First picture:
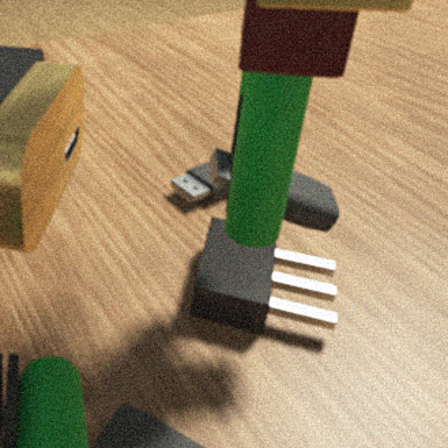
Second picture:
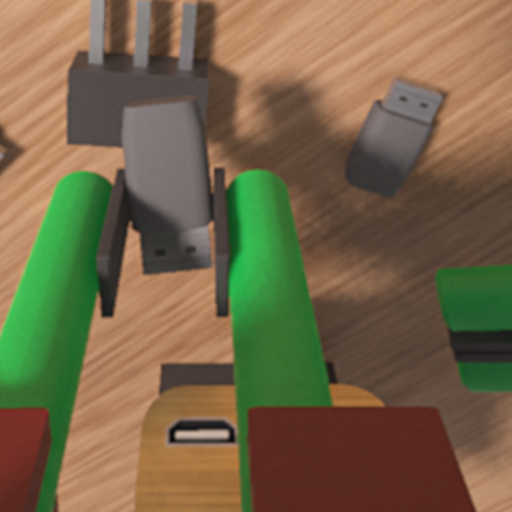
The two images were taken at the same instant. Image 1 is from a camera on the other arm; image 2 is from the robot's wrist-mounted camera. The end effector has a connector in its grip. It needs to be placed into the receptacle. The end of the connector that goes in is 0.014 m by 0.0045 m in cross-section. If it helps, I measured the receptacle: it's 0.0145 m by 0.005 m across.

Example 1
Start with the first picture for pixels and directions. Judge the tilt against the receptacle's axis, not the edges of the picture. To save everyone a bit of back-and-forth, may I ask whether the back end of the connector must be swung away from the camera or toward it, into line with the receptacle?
Toward
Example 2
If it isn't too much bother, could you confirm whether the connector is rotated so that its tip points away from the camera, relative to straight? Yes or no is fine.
No
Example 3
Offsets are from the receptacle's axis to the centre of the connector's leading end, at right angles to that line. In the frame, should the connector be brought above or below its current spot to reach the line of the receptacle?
Above
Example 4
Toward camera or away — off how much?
6 mm away from the camera.
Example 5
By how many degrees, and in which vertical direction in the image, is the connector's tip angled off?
13° up
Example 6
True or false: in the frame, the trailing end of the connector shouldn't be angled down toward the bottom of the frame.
True
